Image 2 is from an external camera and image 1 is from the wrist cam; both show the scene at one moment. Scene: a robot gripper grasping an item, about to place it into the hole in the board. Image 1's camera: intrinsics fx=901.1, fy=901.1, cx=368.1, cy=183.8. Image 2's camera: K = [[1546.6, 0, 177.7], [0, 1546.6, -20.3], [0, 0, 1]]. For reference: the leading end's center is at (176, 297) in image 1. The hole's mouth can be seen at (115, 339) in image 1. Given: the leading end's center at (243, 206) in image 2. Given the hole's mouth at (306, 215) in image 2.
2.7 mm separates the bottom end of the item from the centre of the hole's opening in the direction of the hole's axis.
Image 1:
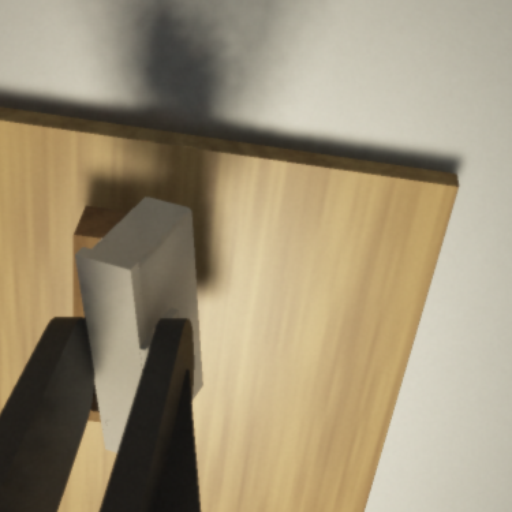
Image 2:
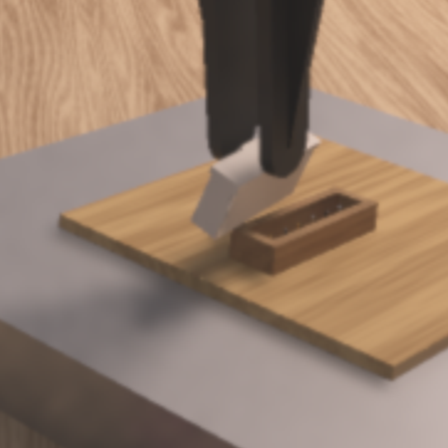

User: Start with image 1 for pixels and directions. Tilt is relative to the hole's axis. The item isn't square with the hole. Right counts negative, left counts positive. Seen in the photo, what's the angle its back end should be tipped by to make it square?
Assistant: -20°

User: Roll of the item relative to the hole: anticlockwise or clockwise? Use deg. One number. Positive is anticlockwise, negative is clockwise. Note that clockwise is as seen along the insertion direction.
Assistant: +8

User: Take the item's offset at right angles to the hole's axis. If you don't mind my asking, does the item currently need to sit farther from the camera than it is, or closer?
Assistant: farther

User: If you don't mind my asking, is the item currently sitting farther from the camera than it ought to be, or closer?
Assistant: closer

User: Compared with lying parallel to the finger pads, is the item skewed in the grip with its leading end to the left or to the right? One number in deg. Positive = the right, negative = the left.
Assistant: +21
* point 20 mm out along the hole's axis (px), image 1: (87, 427)
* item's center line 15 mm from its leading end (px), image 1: (127, 355)
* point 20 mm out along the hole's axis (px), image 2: (314, 143)
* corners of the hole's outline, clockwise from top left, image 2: (246, 228), (337, 191), (363, 201), (273, 240)
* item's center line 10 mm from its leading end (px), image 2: (257, 176)
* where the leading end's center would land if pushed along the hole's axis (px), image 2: (242, 216)
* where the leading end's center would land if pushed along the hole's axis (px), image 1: (178, 286)

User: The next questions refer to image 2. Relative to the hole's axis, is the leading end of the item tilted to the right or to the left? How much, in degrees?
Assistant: left, 17 degrees

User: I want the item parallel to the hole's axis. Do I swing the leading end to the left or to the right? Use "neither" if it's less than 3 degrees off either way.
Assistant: right
